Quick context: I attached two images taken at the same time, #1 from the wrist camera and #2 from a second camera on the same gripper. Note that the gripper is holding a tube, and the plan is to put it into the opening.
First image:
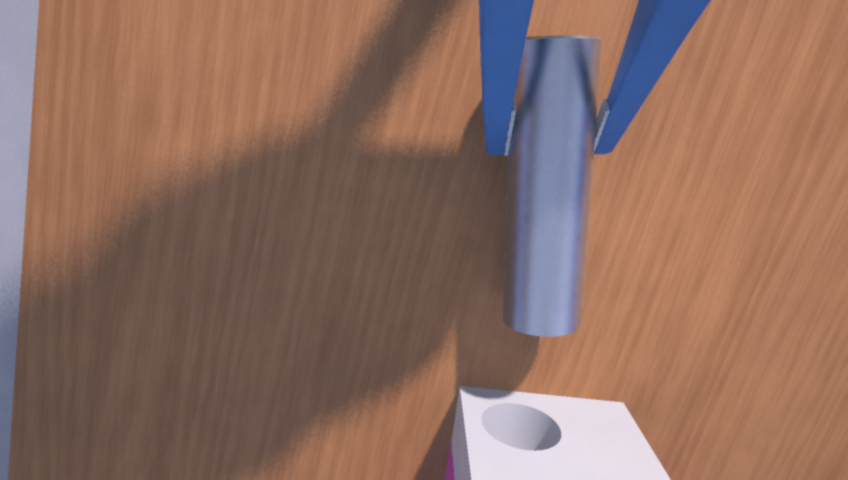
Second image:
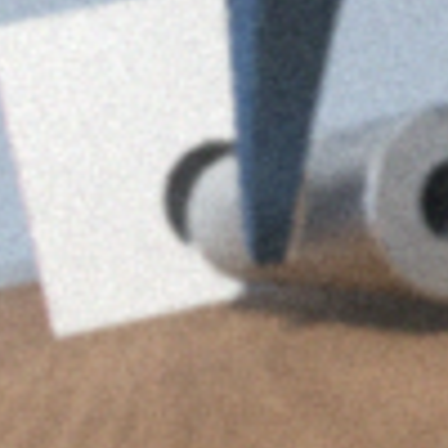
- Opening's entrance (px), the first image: [521, 425]
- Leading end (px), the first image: [541, 320]
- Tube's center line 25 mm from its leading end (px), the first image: [545, 243]
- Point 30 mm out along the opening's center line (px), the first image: [536, 341]
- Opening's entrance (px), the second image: [223, 199]
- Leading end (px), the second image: [251, 217]
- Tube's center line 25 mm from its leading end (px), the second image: [297, 214]
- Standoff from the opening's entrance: 35.4 mm
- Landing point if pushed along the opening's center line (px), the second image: [221, 219]
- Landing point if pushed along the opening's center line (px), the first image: [522, 418]

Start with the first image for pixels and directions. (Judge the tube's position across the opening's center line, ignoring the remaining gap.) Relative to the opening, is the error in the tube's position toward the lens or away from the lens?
Away from the lens

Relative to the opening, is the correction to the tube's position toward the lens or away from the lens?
Toward the lens

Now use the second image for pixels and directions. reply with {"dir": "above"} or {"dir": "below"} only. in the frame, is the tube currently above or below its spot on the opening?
{"dir": "below"}

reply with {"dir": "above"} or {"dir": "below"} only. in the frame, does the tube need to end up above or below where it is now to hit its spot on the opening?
{"dir": "above"}
